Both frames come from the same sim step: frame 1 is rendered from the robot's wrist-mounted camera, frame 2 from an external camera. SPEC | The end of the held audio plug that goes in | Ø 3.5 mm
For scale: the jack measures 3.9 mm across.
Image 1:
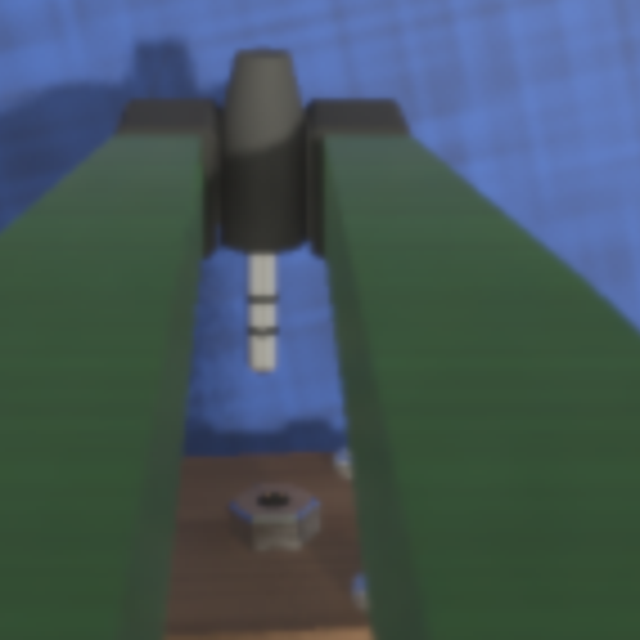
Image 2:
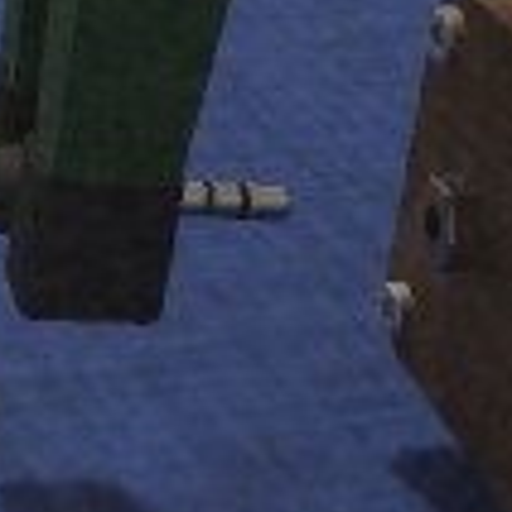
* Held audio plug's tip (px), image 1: (262, 368)
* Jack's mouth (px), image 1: (273, 500)
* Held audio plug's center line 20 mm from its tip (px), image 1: (262, 186)
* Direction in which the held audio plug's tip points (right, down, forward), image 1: [0.00, 0.98, 0.19]
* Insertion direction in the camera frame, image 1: [0.04, 0.99, 0.16]
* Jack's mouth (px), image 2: (432, 222)
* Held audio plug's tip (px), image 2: (285, 204)
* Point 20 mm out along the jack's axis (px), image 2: (241, 222)
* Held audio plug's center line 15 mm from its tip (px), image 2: (137, 197)
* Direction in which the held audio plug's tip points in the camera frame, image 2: [0.98, 0.07, 0.19]
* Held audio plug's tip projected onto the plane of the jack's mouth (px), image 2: (437, 205)
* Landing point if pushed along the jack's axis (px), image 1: (268, 509)

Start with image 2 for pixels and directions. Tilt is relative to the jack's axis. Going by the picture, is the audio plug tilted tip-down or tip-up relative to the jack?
tip-down

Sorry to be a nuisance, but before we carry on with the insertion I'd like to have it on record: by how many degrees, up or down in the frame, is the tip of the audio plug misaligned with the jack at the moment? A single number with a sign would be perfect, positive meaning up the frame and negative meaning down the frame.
-2.7°

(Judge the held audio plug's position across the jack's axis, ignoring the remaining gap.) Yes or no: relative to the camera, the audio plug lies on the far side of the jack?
No

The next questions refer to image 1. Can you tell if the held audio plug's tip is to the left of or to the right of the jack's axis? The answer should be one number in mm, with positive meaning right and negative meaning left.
-1
